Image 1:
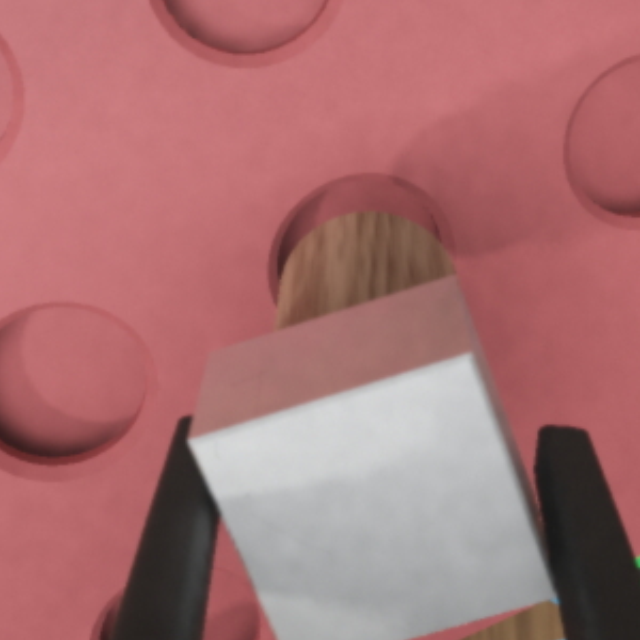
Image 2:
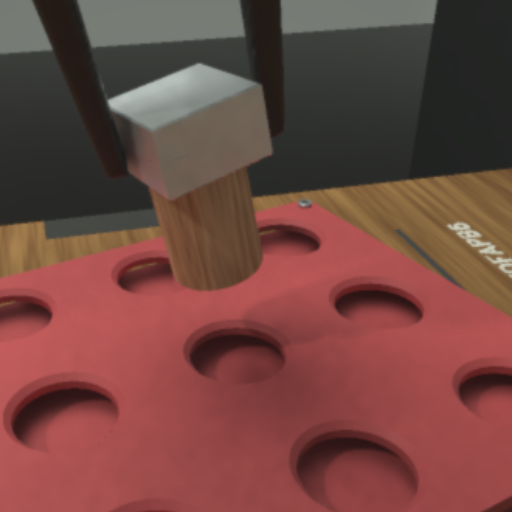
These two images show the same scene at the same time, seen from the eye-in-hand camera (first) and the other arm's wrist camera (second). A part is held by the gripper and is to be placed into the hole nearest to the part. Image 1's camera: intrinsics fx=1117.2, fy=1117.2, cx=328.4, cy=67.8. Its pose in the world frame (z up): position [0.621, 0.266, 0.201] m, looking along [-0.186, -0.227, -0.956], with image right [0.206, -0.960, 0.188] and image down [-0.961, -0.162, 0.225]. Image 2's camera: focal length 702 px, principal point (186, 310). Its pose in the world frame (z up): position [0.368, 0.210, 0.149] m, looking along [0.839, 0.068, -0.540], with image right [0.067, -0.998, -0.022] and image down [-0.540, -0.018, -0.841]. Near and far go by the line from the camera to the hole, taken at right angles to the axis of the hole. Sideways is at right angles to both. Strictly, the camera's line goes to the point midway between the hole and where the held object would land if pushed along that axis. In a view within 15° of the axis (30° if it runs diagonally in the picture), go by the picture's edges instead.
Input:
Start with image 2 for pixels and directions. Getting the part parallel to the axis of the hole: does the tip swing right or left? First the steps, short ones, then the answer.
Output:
Tip at (217, 263)
50 mm back along its center line: (180, 108)
If it were straight, that would be at (218, 99)
The difference has a component of 36.8 px left
At about 3.76 px/mm, that's 36.8 / 3.76 = 9.8 mm
Its back end leans asin(9.8 / 50) = 11° that way, so its tip points right
So: left
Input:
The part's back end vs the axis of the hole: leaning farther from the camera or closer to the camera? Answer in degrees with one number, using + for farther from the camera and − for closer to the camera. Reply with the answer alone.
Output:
-4
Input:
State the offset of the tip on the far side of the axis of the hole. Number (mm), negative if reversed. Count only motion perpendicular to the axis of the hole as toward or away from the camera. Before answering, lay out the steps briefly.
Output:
Image 2: tip at (217, 263), hole at (237, 349)
Image 1: tip at (369, 295), hole at (363, 264)
Let g be the gap along the axis, d the offset away from image 2's camera, and s the offset to the right in image 2
s ≈ -6.6 mm
In image 2 it looks 26.1 mm out along the axis: 0.81 g + 0.59 d + 0.01 s = 26.1
In image 1 it looks 4.5 mm out along the axis: 0.44 g - 0.7 d + 0.56 s = 4.5
Solving: g = 28.0 mm, d = 5.9 mm
So: 5.9
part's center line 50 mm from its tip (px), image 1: (376, 499)
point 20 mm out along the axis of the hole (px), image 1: (389, 312)
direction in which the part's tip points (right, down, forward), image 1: [0.02, -0.26, 0.97]
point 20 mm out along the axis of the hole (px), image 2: (238, 296)
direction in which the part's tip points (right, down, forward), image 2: [0.22, 0.79, 0.58]
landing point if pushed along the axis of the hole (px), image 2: (217, 338)
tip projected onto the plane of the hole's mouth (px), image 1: (334, 229)
